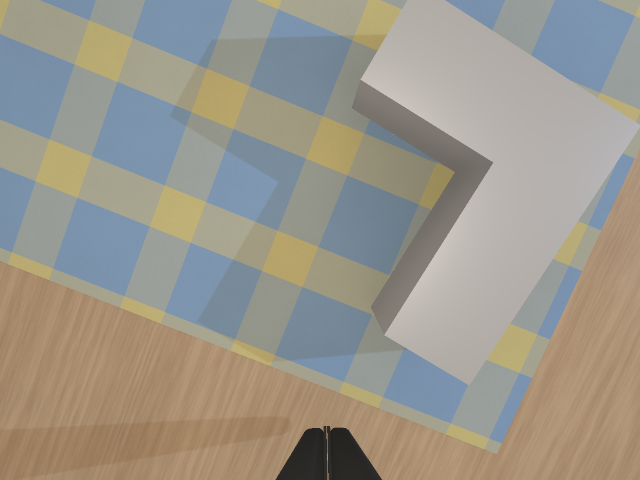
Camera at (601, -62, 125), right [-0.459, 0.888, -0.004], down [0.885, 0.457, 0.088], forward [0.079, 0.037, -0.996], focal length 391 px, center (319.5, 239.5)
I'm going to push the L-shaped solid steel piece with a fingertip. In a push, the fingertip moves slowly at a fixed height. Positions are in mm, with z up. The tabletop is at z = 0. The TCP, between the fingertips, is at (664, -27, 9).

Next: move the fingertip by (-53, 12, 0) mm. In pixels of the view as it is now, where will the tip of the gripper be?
(443, 305)

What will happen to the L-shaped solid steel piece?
It slides, and turns counterclockwise by about 10° (seen from above).
